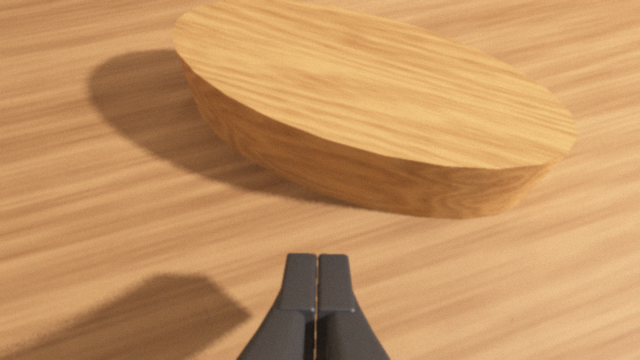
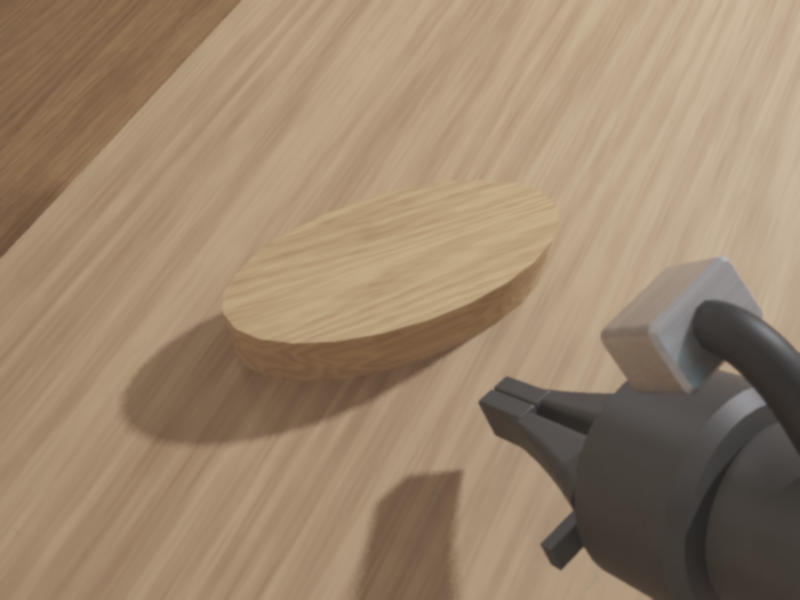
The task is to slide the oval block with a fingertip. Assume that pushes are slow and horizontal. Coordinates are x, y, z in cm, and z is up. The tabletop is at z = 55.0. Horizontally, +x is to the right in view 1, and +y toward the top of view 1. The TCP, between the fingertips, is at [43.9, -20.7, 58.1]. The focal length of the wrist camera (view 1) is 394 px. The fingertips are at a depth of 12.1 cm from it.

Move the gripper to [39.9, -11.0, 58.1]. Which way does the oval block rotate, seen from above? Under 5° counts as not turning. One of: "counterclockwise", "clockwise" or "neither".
clockwise

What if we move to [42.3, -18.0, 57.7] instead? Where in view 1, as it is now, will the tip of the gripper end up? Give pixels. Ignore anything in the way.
[271, 210]

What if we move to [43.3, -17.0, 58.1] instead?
[298, 180]
